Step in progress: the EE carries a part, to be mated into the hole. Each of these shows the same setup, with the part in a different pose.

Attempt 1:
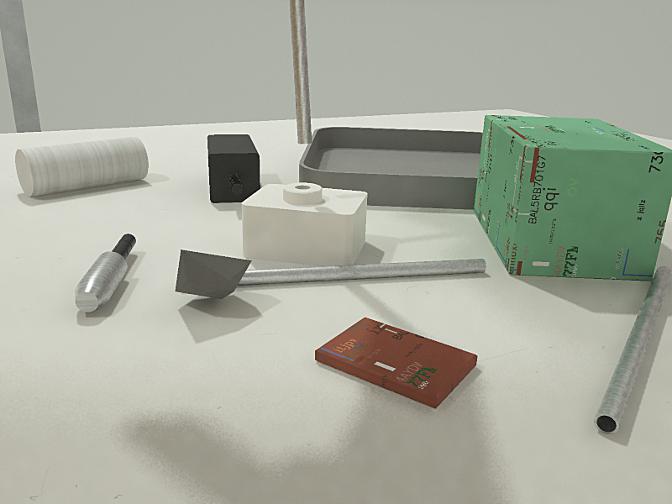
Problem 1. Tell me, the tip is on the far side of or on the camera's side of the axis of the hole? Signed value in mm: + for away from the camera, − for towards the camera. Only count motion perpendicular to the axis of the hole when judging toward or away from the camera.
1
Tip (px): (305, 143)

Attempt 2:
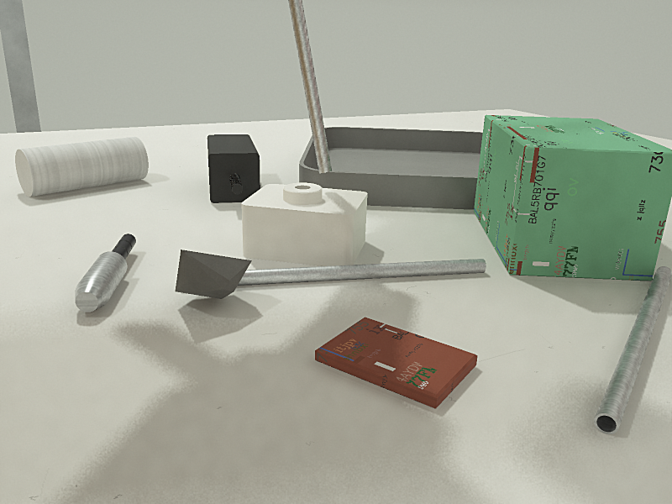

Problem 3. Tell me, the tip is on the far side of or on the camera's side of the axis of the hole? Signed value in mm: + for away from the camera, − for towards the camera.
15
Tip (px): (325, 172)

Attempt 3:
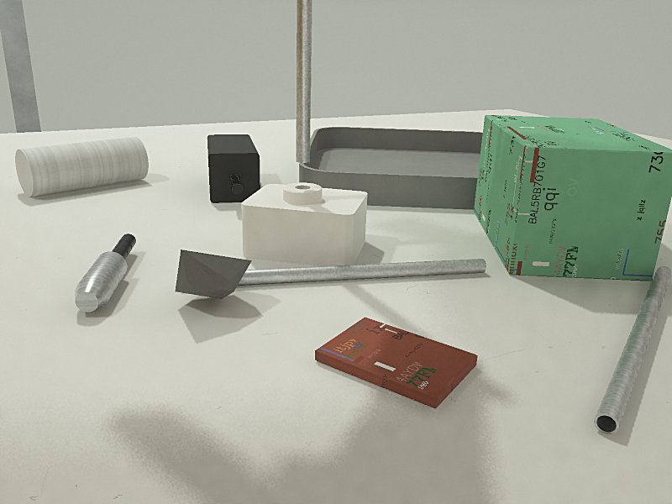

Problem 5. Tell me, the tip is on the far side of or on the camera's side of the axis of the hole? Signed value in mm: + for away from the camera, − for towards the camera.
0
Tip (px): (303, 161)

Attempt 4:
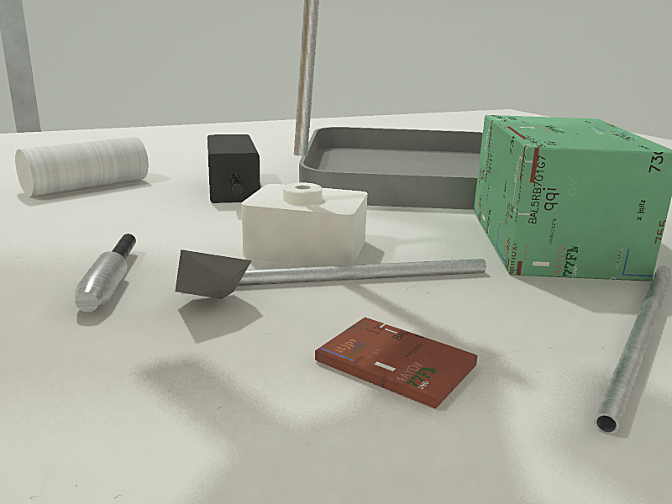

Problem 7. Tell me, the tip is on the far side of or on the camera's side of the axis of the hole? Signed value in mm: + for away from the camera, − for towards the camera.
-1
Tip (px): (300, 155)

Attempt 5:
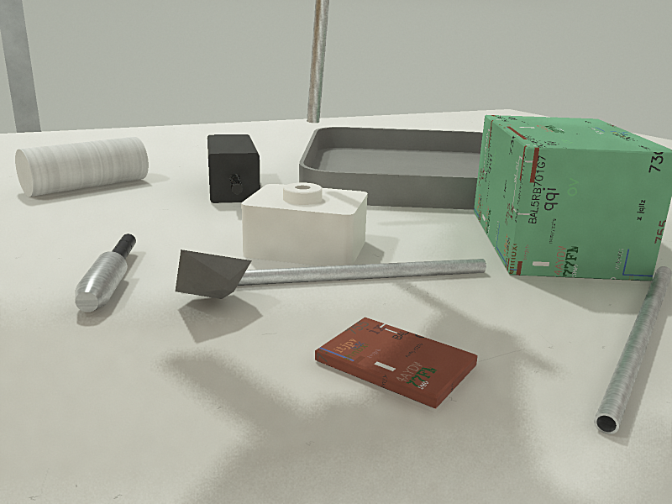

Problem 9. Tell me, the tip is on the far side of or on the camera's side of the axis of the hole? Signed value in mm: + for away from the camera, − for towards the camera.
29
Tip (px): (313, 121)

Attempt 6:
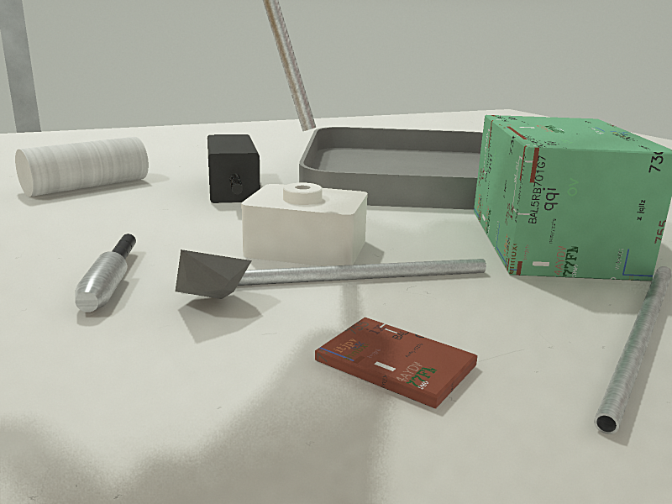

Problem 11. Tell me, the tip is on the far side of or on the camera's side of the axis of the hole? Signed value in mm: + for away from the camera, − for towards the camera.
-2
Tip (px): (309, 129)

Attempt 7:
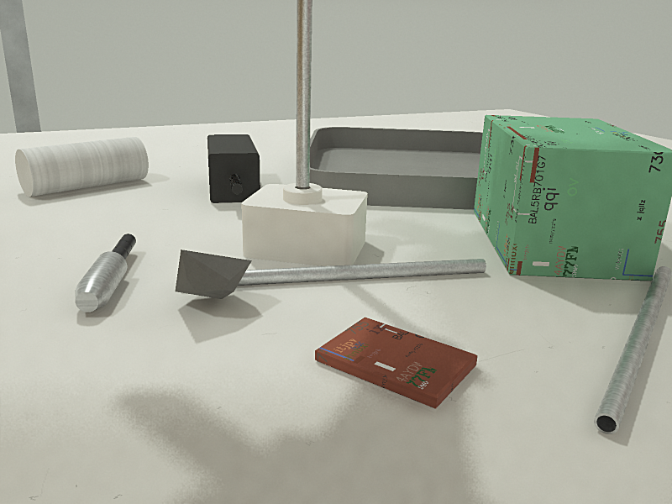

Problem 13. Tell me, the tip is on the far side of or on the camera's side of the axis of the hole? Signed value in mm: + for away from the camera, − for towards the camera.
0
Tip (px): (302, 185)

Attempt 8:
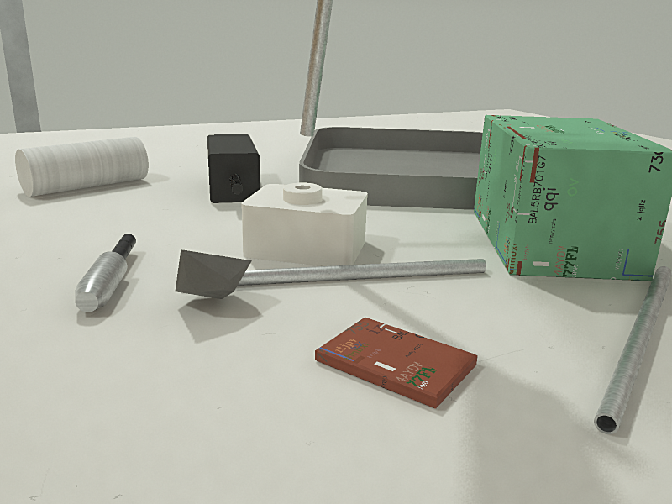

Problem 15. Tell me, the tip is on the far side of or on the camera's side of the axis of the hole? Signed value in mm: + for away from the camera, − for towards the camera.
-1
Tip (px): (306, 134)
